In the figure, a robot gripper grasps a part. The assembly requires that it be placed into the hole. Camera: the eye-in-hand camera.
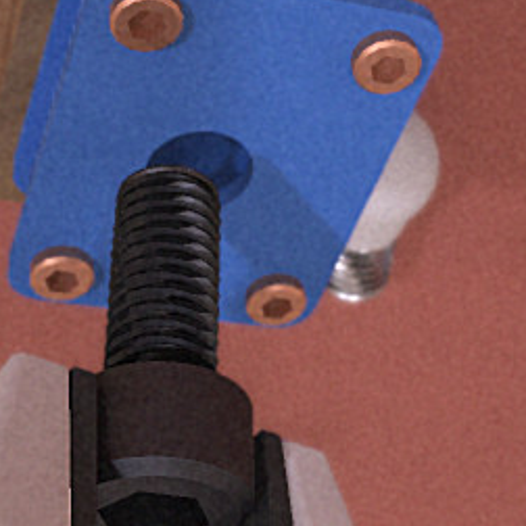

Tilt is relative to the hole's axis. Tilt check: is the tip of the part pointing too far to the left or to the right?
right
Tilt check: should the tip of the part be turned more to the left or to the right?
left
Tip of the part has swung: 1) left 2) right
2
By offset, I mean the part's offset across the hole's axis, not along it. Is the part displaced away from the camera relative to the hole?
No
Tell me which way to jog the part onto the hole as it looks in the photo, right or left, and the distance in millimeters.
Right, 3.2 millimeters
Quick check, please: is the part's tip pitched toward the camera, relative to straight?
Yes
